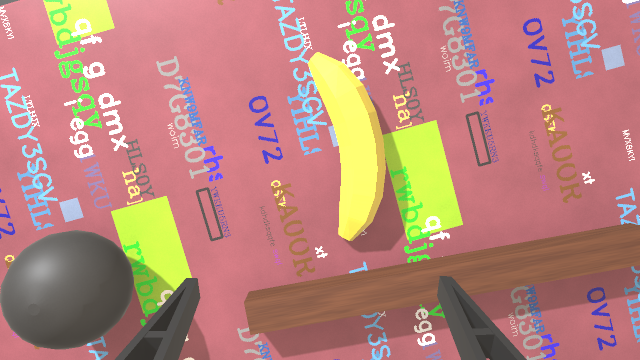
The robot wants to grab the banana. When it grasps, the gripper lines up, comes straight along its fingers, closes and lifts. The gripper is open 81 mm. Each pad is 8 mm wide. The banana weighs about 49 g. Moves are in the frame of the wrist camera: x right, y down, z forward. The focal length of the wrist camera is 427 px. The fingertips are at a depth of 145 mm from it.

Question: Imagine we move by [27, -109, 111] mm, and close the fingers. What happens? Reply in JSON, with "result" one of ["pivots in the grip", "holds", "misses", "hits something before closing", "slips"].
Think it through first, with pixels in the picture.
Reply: Open fingertips: [297, 58] and [432, 57]
Their height above the table: 29 mm
Way in: clear.
Between the pads: nothing. They close 12 mm to the side of it.
Answer: {"result": "misses"}
